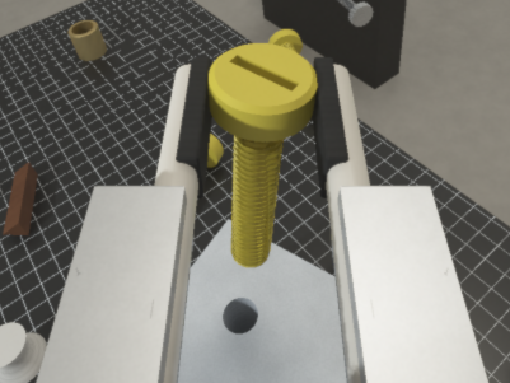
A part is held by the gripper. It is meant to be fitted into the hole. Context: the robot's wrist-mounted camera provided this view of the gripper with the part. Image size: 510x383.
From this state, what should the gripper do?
Tilt the part's back end 9 deg to the left, pivoting on its tip. Shift the part 11 mm to the left and 3 mm toward the viewer. Then slide it straight in.
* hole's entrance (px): (240, 315)
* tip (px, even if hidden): (250, 250)
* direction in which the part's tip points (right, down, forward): [-0.06, 0.75, 0.66]
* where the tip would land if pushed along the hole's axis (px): (262, 300)
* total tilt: 9 deg
